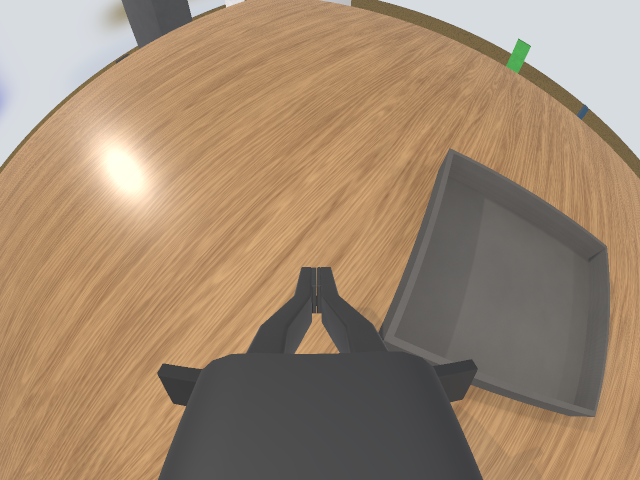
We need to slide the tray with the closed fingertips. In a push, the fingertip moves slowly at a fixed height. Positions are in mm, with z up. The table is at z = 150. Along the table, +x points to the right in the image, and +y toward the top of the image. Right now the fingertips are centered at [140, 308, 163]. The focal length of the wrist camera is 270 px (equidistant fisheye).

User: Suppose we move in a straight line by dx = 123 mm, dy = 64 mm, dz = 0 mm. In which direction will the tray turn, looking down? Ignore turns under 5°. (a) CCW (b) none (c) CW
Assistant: c

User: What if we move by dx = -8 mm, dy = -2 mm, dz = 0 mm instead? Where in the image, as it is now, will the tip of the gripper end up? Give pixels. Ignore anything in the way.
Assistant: [302, 284]
